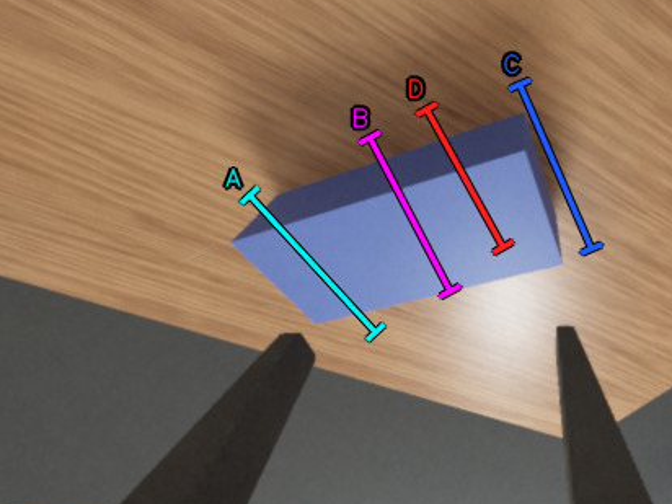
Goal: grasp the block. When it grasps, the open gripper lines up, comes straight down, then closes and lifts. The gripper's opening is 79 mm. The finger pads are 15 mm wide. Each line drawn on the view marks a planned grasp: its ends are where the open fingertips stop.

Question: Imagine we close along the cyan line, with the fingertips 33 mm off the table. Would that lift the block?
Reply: Yes.
